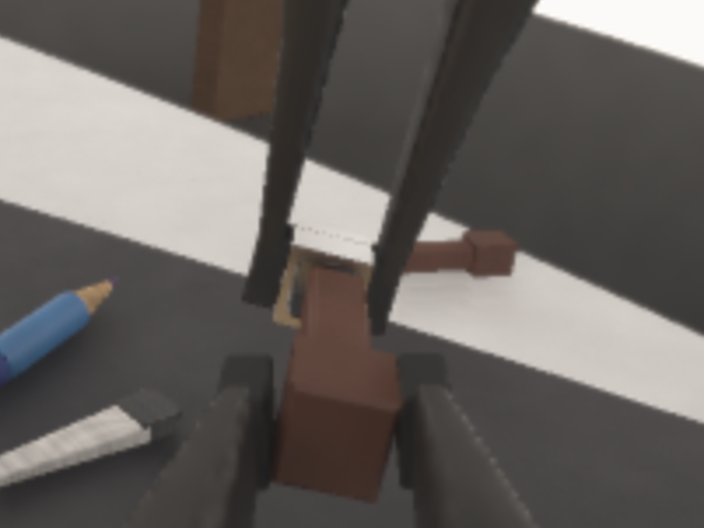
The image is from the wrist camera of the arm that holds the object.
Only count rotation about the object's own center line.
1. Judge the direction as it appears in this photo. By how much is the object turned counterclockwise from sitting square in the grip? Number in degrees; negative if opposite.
-14

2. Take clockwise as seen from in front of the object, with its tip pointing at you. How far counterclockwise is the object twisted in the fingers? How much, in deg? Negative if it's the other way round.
14

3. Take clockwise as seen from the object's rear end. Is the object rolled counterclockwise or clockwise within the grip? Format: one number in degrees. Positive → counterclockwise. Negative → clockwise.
-14

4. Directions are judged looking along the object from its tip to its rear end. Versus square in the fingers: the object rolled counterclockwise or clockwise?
Counterclockwise
